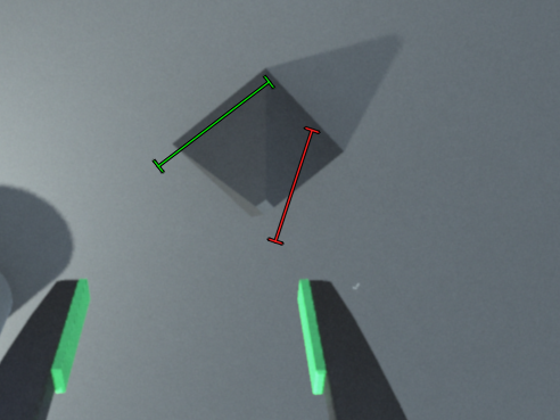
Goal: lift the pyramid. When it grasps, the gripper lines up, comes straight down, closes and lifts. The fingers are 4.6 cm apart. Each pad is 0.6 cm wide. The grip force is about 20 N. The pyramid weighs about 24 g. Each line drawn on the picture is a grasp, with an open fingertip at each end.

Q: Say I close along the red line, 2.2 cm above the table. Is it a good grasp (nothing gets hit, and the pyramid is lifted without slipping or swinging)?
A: No
